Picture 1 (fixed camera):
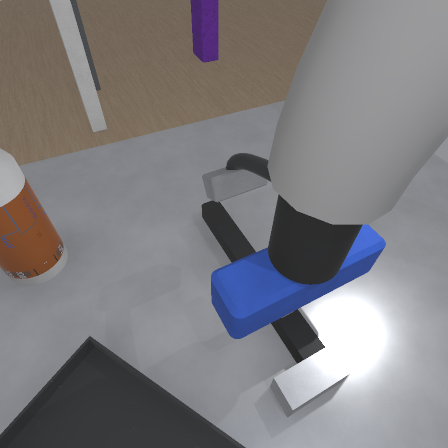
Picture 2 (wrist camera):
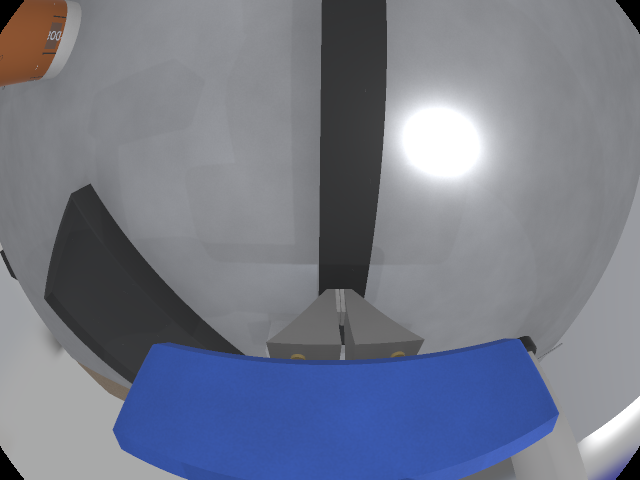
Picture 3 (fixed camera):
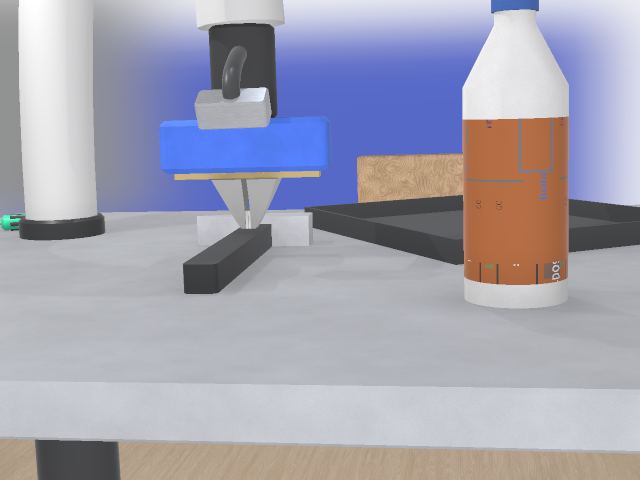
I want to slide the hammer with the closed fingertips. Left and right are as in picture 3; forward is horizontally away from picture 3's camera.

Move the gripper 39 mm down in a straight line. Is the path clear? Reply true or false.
false
